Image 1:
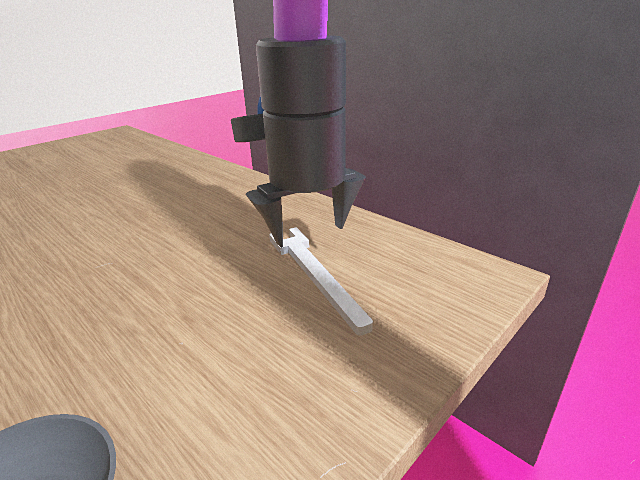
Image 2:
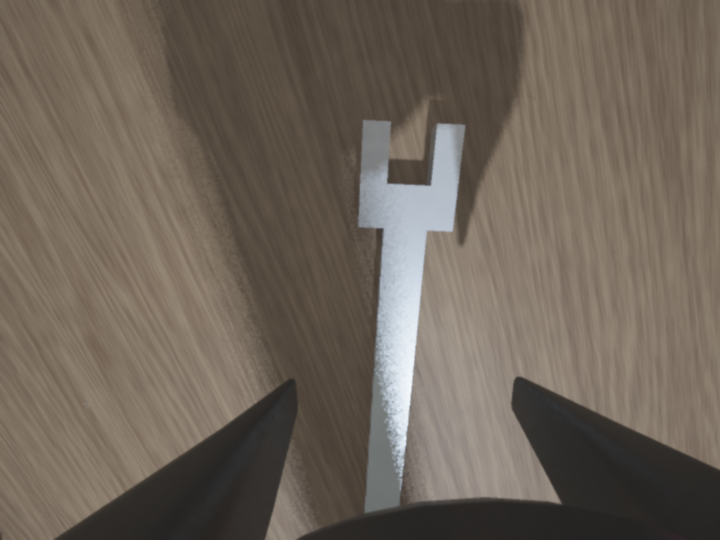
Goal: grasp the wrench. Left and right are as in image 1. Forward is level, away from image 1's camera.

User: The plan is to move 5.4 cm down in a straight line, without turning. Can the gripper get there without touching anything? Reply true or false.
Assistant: false
